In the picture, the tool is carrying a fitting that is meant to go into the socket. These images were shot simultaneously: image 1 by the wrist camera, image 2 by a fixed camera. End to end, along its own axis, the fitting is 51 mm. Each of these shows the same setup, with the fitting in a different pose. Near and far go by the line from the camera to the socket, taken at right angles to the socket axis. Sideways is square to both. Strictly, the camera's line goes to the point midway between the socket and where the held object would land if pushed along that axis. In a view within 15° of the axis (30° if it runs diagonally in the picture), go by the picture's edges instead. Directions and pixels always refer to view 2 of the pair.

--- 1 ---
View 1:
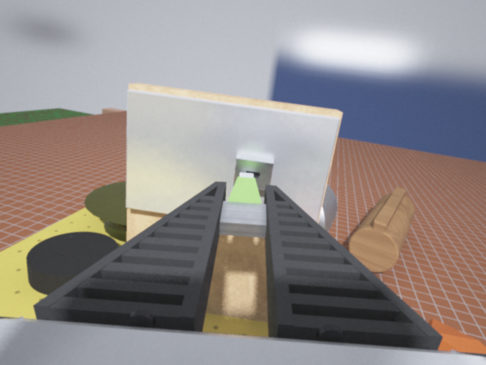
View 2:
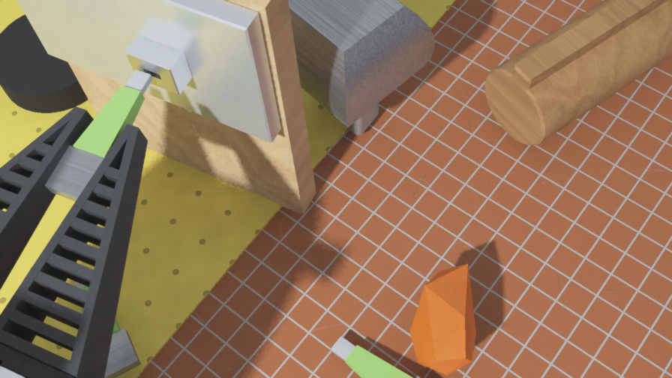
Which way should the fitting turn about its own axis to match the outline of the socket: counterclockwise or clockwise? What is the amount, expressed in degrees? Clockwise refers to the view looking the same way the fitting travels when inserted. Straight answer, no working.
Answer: Clockwise, 3.5°

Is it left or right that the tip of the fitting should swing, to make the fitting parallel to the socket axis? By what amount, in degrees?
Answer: Right, 4.6°

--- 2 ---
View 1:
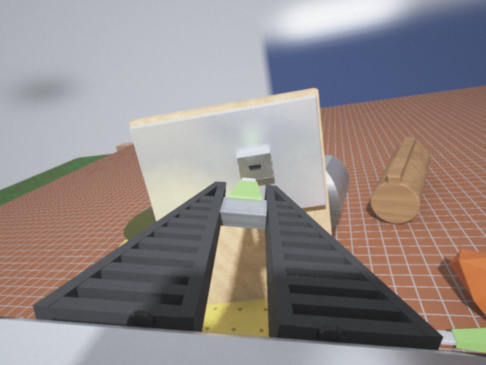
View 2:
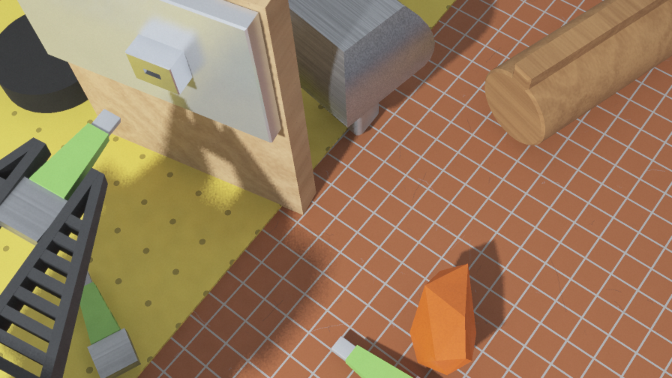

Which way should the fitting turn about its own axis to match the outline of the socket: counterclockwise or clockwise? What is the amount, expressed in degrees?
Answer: Counterclockwise, 13.5°

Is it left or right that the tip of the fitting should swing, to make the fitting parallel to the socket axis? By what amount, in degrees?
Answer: Left, 2.3°

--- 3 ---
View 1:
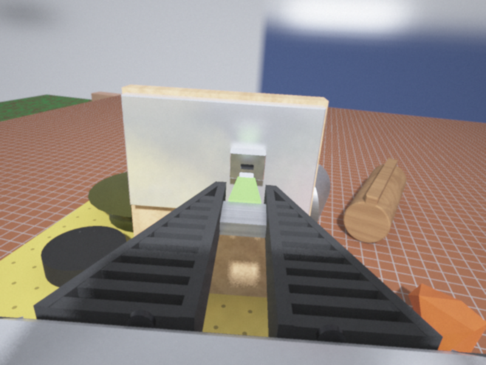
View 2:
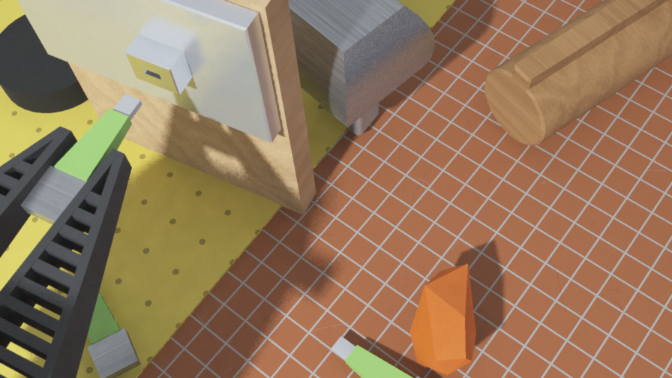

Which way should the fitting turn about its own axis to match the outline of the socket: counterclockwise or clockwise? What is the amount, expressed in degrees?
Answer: 0.0°

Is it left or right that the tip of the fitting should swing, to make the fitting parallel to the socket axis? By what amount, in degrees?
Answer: 0.0°

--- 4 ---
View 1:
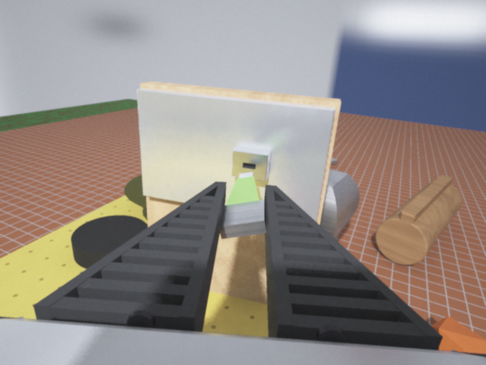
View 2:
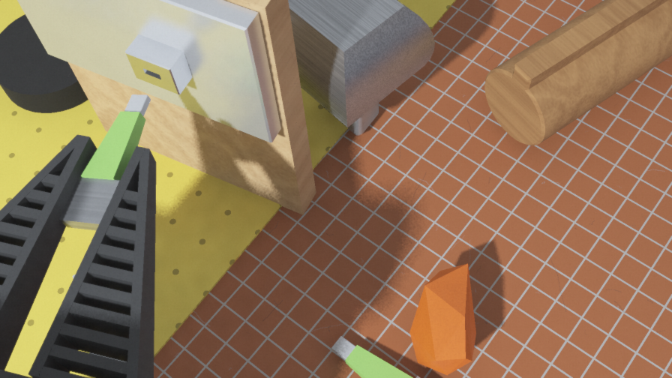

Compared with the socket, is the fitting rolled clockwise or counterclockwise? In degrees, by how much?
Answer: Counterclockwise, 13.8°

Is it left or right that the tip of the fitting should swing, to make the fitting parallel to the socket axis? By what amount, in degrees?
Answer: Right, 10.4°

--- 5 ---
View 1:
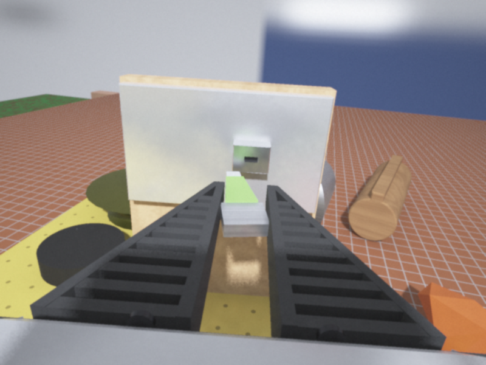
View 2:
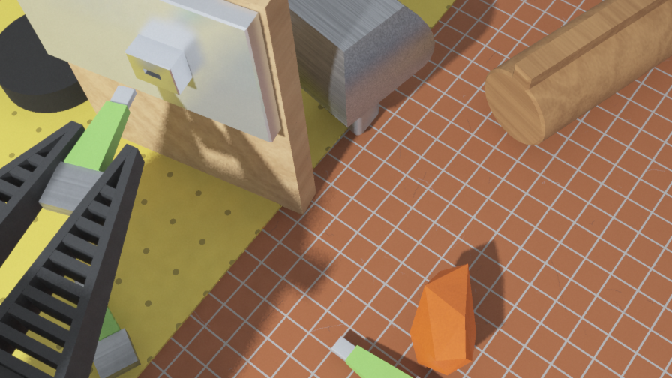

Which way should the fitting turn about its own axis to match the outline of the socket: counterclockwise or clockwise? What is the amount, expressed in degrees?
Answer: 0.0°

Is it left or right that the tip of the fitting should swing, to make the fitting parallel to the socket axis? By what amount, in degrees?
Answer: Right, 8.1°
